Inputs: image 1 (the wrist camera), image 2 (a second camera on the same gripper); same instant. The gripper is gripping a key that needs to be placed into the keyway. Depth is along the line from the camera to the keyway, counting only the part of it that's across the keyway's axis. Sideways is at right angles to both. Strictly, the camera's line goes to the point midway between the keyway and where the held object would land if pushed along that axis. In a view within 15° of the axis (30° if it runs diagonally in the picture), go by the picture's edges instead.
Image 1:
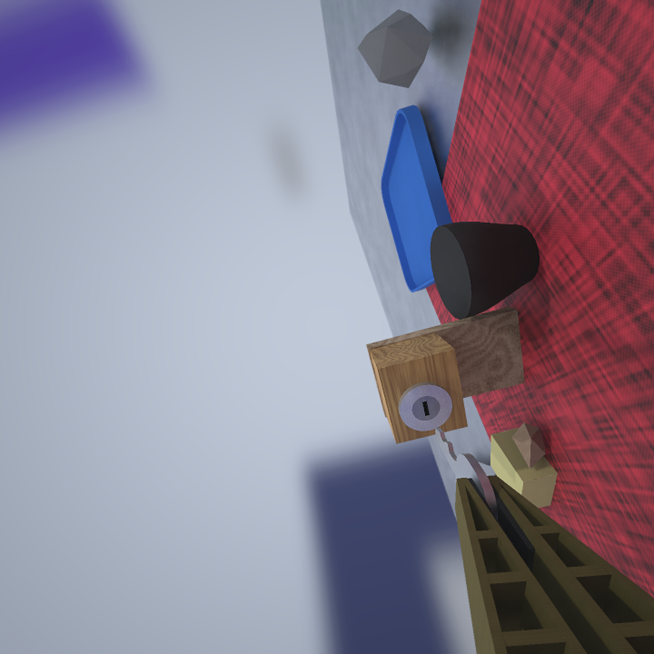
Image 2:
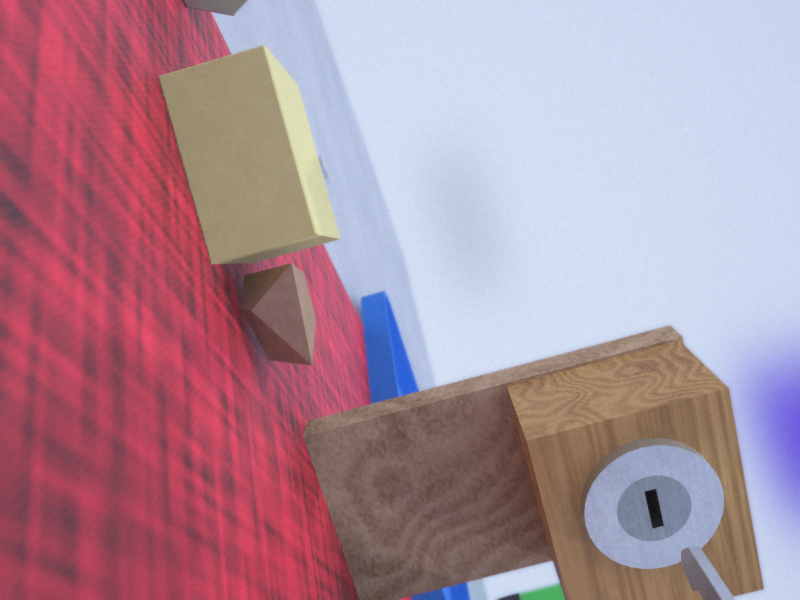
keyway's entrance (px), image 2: (654, 508)
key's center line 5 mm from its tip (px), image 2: (698, 574)
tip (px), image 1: (437, 430)
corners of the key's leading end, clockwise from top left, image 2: (681, 550), (692, 549), (691, 561), (680, 562)
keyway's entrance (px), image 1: (426, 408)
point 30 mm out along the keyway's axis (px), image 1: (450, 449)

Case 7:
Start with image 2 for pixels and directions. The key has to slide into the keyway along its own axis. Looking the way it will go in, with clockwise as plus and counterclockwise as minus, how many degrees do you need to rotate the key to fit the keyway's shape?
-11°

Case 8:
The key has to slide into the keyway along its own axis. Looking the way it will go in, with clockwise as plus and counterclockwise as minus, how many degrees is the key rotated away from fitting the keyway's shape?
+11°
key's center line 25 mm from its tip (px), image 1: (461, 472)
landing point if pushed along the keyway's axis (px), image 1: (425, 410)

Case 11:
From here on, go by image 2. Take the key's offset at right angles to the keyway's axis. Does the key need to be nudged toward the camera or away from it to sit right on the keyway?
Away from it

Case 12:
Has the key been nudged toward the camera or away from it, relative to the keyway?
Toward it
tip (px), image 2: (686, 556)
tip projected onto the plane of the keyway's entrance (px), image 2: (655, 504)
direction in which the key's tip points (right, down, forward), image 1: [0.00, -0.29, 0.96]

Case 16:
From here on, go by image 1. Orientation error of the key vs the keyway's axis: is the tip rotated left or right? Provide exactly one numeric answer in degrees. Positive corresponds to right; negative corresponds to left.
1
